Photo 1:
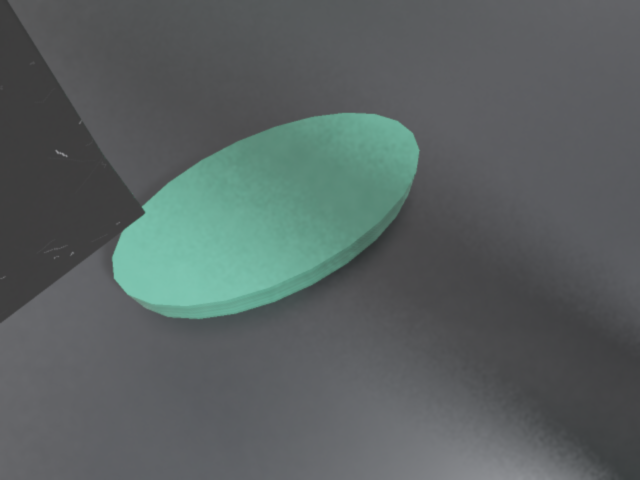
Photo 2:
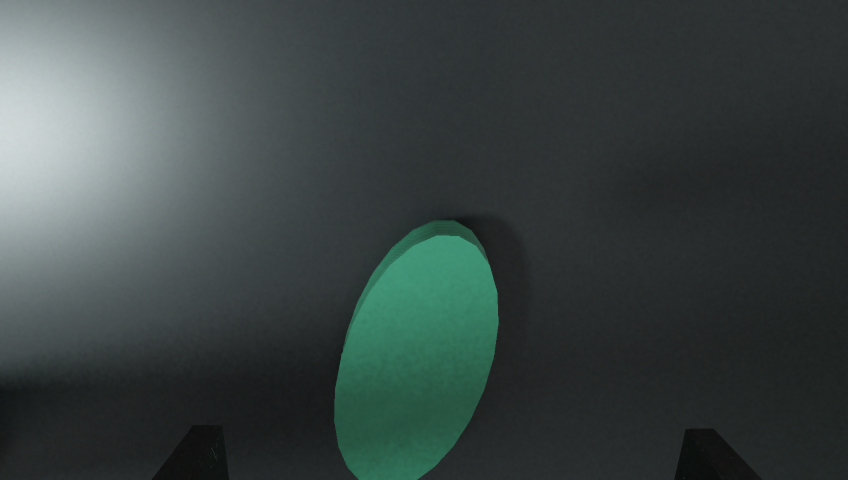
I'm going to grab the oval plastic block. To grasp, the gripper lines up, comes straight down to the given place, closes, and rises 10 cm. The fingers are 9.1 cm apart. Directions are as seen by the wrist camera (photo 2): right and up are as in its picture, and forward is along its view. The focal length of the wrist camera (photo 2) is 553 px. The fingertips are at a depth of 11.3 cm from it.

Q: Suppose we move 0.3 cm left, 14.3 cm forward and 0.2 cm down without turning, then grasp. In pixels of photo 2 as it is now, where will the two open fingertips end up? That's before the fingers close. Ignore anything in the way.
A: (331, 345) and (529, 347)

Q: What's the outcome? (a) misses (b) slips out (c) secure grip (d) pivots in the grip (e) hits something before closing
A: c

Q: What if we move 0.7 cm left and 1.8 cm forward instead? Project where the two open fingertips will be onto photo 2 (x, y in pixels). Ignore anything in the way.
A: (225, 439) and (611, 441)

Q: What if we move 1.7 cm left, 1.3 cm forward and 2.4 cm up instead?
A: (172, 342) and (575, 347)

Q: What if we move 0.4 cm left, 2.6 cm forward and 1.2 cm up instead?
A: (250, 379) and (613, 382)
